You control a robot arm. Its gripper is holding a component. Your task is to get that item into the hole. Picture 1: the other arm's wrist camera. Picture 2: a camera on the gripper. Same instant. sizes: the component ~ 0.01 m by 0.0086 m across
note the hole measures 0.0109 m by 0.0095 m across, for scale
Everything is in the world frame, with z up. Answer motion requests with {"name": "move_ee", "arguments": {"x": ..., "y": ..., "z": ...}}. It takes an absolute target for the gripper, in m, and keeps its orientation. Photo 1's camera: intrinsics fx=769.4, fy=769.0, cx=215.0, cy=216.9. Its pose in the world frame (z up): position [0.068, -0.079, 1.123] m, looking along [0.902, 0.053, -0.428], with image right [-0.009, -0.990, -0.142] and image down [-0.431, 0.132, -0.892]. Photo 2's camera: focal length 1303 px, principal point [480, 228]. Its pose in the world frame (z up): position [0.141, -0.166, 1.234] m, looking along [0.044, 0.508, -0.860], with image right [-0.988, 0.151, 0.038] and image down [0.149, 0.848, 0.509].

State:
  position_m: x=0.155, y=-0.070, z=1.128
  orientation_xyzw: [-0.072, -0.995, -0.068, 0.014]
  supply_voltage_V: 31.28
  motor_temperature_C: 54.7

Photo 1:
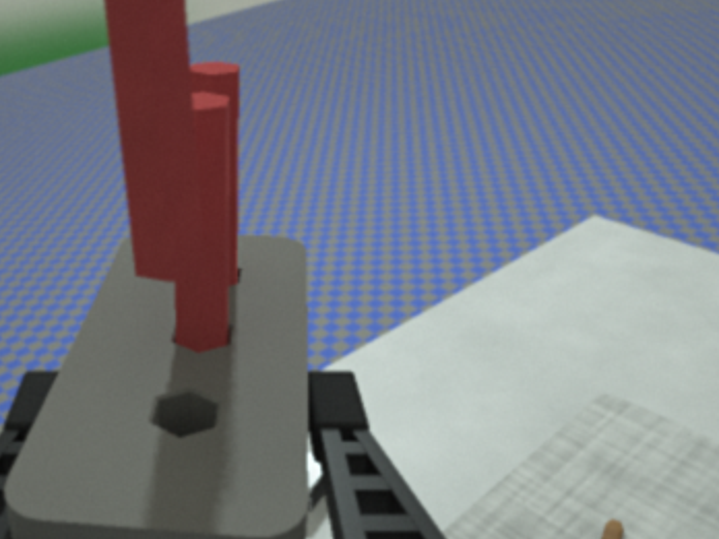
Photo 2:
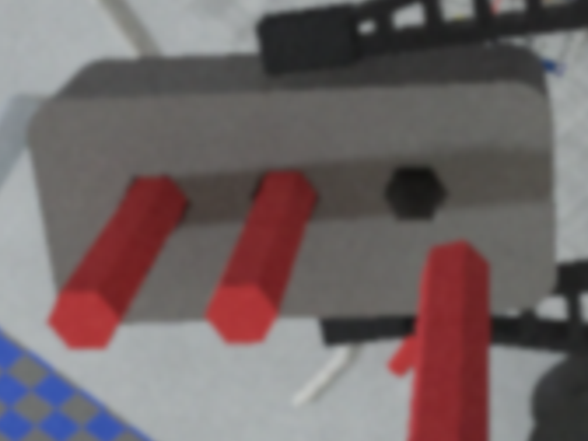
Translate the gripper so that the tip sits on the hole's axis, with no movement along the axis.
{"name": "move_ee", "arguments": {"x": 0.162, "y": -0.071, "z": 1.128}}

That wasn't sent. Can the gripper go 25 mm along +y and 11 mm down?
{"name": "move_ee", "arguments": {"x": 0.155, "y": -0.045, "z": 1.117}}

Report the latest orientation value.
[-0.072, -0.995, -0.068, 0.014]
